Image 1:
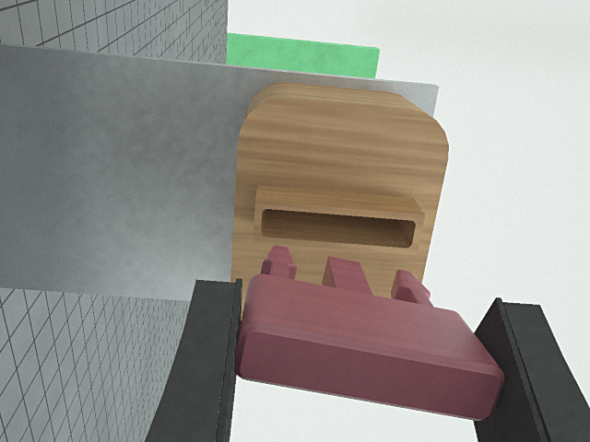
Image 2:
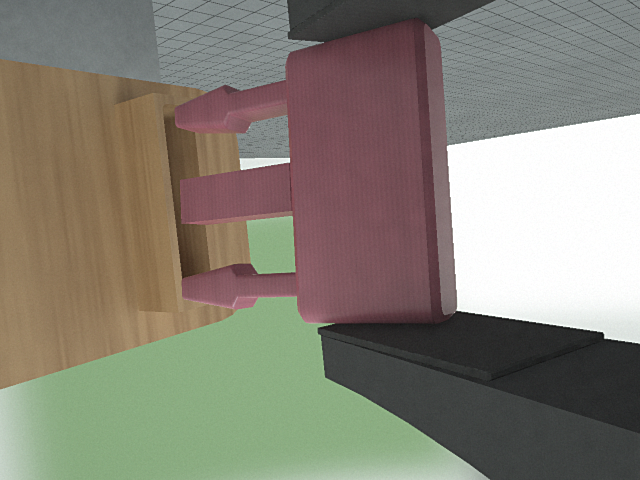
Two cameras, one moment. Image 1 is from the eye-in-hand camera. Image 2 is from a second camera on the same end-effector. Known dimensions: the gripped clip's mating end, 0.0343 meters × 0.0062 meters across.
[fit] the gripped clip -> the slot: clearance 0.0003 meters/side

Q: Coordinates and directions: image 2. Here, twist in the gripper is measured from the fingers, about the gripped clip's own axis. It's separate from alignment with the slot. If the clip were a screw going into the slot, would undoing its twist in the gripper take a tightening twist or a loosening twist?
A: It would take a loosening twist of 7 degrees.
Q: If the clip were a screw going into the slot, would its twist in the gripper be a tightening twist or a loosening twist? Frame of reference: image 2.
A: It would be a tightening twist of 7 degrees.
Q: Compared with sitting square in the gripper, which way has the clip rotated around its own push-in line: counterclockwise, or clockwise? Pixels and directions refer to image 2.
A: It has rotated clockwise, by 7 degrees.
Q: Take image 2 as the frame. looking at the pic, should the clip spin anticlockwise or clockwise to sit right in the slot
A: anticlockwise
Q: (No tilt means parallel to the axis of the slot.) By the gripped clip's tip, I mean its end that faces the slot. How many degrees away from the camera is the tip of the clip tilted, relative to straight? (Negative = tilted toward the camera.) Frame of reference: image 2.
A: -7°
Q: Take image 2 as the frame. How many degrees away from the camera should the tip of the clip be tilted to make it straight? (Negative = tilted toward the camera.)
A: 7°
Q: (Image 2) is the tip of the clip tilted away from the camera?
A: no
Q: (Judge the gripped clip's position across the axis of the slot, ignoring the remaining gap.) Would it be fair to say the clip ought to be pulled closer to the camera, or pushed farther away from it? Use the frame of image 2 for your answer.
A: pushed
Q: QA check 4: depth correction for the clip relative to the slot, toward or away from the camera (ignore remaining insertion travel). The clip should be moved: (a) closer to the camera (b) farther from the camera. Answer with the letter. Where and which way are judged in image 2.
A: b
